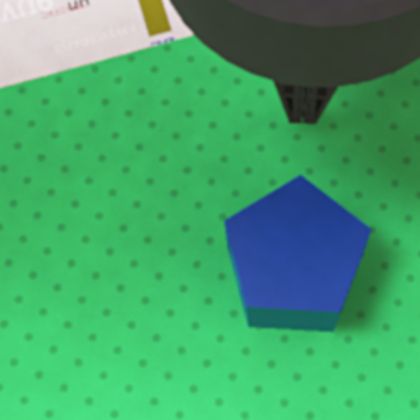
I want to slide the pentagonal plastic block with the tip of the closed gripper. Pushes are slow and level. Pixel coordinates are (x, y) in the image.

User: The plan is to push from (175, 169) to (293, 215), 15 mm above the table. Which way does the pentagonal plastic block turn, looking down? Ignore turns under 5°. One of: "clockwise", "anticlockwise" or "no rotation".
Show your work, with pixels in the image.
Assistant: In the image, it goes mostly right.
The center of mass is at (295, 261).
The push's line passes above the center of mass.
Pushing right, above the center of mass, turns it clockwise.
Answer: clockwise
